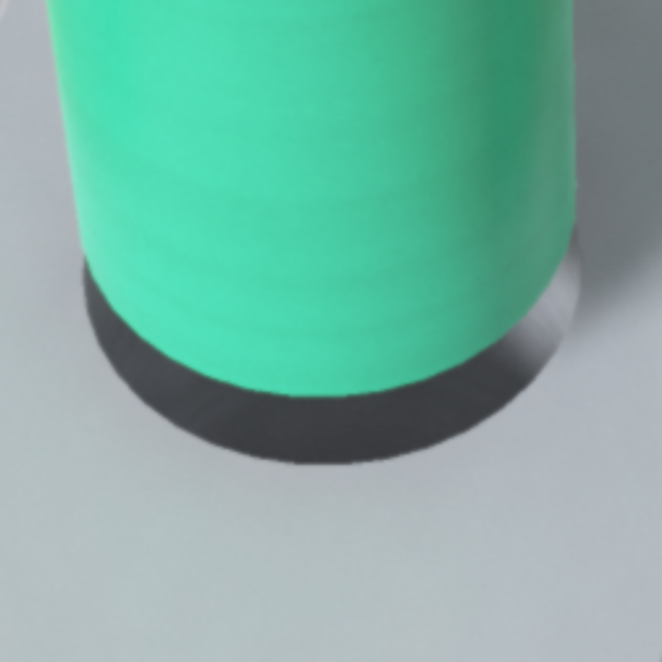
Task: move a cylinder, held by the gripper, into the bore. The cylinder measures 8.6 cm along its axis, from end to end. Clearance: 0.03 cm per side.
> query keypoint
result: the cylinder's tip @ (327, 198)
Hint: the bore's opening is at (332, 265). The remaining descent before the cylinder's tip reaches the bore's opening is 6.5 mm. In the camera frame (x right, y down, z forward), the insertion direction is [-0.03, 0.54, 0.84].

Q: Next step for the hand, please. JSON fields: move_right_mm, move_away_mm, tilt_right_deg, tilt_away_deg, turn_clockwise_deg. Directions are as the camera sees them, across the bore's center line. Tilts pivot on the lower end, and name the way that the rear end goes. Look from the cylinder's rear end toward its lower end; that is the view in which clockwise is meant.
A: {"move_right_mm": 0.0, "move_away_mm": 0.0, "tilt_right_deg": 0, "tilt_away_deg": 0, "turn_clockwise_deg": 0}
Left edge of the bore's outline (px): (83, 284)
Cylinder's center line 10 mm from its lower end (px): (318, 89)
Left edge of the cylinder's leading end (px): (78, 216)
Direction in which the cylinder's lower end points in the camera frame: [-0.03, 0.55, 0.84]
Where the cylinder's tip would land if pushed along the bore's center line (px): (333, 265)
